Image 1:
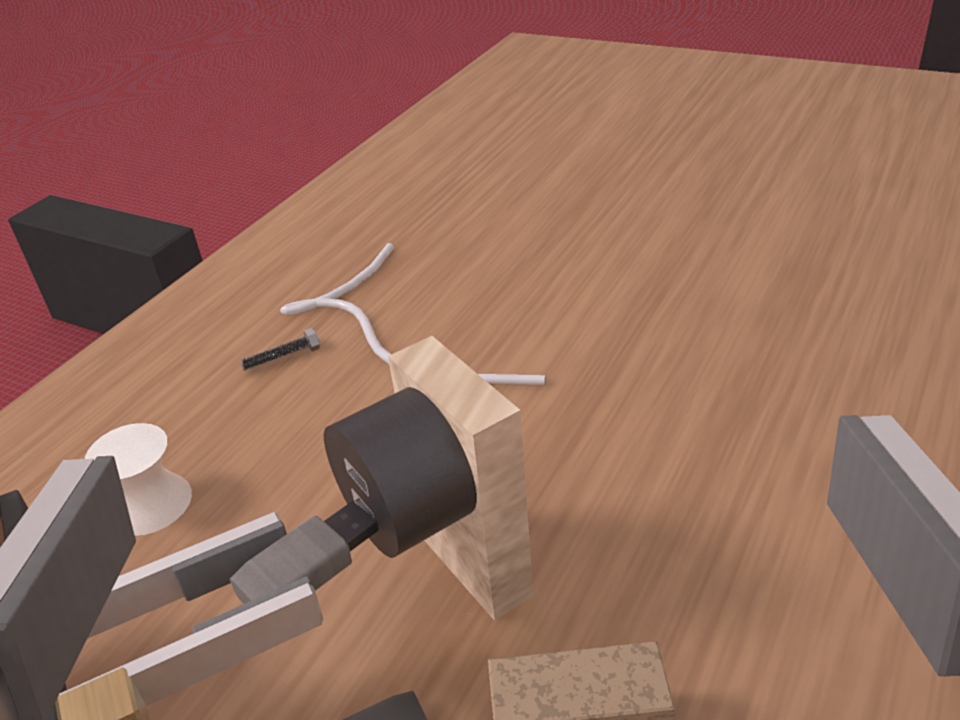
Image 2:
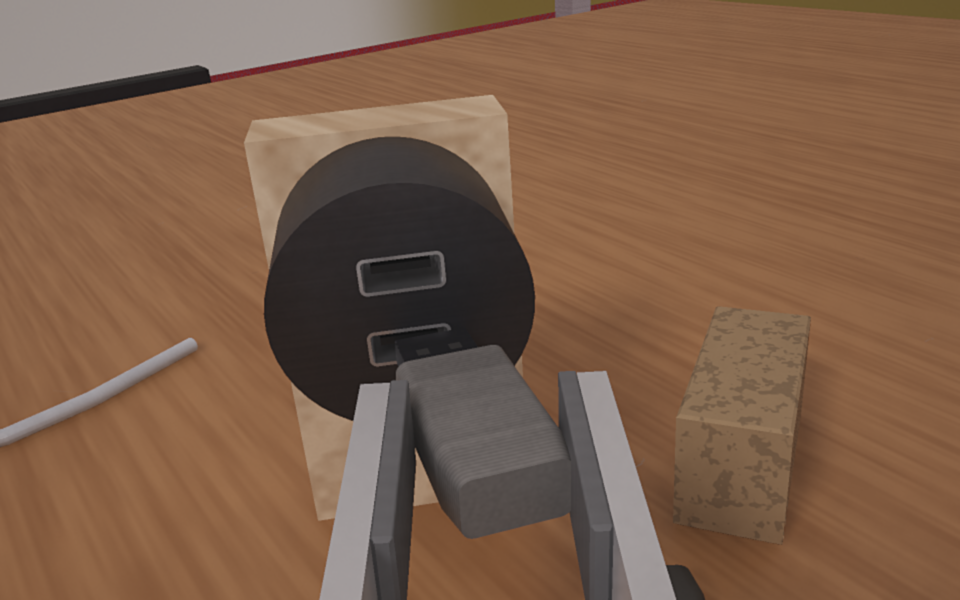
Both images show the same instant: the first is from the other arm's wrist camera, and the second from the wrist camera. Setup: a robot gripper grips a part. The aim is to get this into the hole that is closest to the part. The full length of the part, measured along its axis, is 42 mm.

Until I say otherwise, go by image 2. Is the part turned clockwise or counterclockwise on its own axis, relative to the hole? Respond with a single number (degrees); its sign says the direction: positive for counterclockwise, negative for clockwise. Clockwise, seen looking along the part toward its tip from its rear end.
-1
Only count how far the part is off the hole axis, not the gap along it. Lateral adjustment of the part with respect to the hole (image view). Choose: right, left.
Left
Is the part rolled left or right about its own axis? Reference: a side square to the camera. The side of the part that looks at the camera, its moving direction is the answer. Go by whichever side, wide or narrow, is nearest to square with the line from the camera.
Right
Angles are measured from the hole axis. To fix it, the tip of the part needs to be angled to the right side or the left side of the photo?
It needs to be angled to the right side.
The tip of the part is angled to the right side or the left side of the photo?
It is angled to the left side.
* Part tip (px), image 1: [365, 515]
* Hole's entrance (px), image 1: [363, 507]
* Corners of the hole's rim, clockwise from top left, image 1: [352, 489], [372, 513], [375, 525], [355, 501]
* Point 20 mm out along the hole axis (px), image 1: [304, 539]
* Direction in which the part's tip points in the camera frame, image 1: [0.72, -0.48, 0.51]
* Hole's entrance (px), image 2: [410, 344]
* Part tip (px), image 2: [431, 345]
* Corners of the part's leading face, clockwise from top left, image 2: [394, 339], [465, 326], [466, 350], [396, 363]
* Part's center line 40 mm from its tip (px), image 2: [512, 488]
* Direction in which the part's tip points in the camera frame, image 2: [-0.30, -0.40, 0.87]
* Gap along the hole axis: 1.1 mm
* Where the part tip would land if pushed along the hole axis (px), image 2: [430, 342]
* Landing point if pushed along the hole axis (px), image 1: [368, 513]
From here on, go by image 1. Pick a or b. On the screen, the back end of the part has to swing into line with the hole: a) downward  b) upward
b
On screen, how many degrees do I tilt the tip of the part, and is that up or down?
7°, down
